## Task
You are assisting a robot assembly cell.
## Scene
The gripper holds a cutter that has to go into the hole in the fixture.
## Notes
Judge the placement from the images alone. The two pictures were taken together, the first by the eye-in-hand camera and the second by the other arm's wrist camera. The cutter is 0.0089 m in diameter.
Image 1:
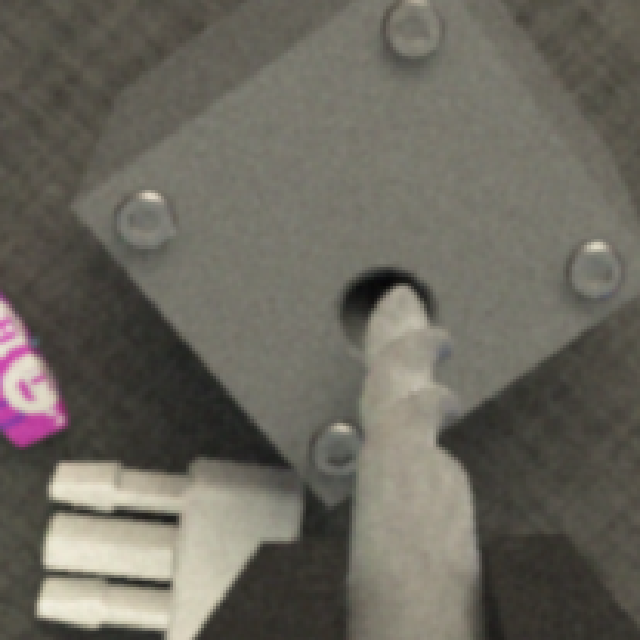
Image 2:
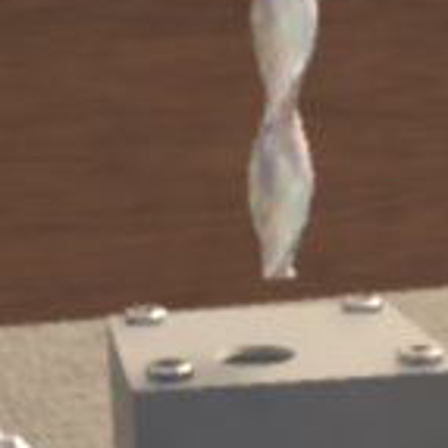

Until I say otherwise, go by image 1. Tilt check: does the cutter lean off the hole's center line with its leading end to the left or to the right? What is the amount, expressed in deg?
1° right
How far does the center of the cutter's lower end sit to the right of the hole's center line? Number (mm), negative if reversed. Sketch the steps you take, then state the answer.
Leading end at (408, 326), hole at (385, 318)
Gap along the axis ≈ 11.1 mm
Pushed straight in, it lands at (406, 290)
Its miss has a component of 22.1 px to the right
Scale that way ≈ 9.24 px/mm
Offset = 22.1 / 9.24 = 2.4 mm
=> 2.4
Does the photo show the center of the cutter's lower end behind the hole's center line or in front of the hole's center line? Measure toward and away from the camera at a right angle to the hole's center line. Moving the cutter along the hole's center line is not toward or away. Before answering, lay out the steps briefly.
Image 1: leading end at (408, 326), hole at (385, 318)
Image 2: leading end at (277, 275), hole at (254, 355)
Let g be the gap along the axis, d the offset away from image 1's camera, and s the offset to the right in image 1
s ≈ 2.4 mm
In image 1 it looks 0.9 mm out along the axis: 0.35 g + 0.94 d - 0.01 s = 0.9
In image 2 it looks 11.2 mm out along the axis: 0.97 g - 0.23 d - 0.1 s = 11.2
Solving: g = 11.1 mm, d = -3.1 mm
=> In front
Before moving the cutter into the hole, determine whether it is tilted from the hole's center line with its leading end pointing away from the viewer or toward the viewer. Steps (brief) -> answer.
Leading end at (408, 326)
50 mm back along its center line: (411, 468)
If it were straight, that would be at (423, 544)
The difference has a component of 74.0 px toward the viewer
At about 11.26 px/mm, that's 74.0 / 11.26 = 6.6 mm
Its tail end leans asin(6.6 / 50) = 8° that way, so its leading end points away from the viewer
=> Away
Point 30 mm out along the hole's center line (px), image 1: (390, 428)
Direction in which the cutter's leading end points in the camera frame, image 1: [-0.12, -0.21, 0.97]
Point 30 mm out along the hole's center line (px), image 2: (250, 141)
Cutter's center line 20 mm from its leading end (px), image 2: (281, 131)
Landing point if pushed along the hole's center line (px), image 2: (278, 351)
